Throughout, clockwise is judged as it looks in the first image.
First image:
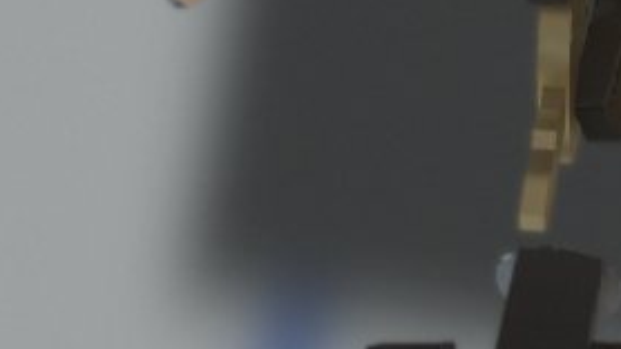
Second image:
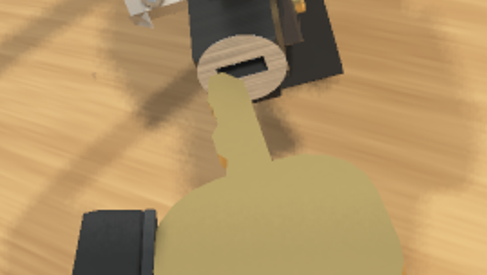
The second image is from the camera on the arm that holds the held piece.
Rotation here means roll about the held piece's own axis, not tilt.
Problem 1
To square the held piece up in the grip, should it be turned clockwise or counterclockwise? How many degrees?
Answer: 15 degrees counterclockwise

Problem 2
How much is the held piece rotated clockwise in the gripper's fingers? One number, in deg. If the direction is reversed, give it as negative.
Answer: 15

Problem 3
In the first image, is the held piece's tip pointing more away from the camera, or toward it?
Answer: Toward
